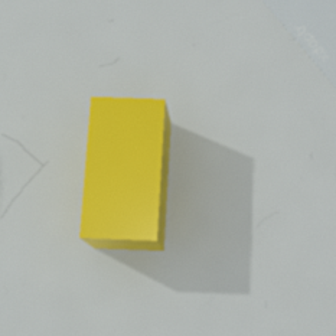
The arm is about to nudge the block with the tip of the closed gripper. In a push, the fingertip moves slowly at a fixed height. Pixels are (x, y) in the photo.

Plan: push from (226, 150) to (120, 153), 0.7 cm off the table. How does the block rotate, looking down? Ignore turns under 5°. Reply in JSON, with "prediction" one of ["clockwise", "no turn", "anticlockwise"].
{"prediction": "anticlockwise"}

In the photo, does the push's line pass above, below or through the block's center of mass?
Above it

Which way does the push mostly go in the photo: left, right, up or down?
left
